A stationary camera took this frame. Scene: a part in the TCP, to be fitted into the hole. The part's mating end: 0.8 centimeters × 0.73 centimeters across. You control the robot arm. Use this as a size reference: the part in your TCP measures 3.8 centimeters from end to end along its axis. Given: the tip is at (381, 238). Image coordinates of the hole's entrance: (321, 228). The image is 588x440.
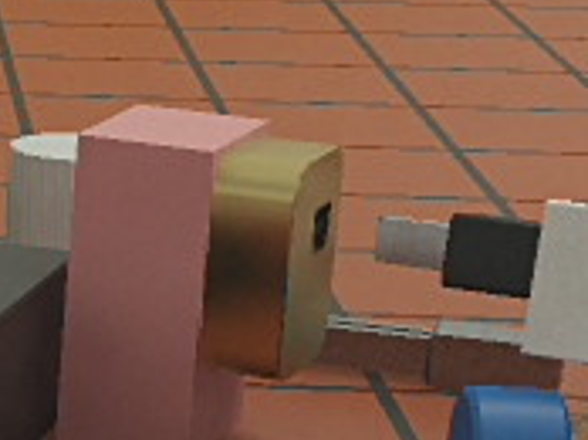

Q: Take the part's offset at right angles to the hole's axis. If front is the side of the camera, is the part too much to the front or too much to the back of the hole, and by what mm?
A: Too much to the front, 3.3 mm.

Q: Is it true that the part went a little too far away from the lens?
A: No

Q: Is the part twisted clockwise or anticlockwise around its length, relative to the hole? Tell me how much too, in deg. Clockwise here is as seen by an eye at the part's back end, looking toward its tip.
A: Unclear from this view: somewhere between 27.0° clockwise and 5.0° anticlockwise. I'd look again from closer, or from another side.

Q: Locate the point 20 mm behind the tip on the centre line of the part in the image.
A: (506, 256)

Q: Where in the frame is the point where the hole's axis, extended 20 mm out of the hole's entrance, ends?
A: (442, 245)

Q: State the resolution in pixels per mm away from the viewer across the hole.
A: 1.7

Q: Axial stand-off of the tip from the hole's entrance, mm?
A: 10.9 mm

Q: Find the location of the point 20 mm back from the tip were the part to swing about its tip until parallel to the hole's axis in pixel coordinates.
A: (506, 256)

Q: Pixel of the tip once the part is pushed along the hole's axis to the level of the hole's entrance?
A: (315, 229)
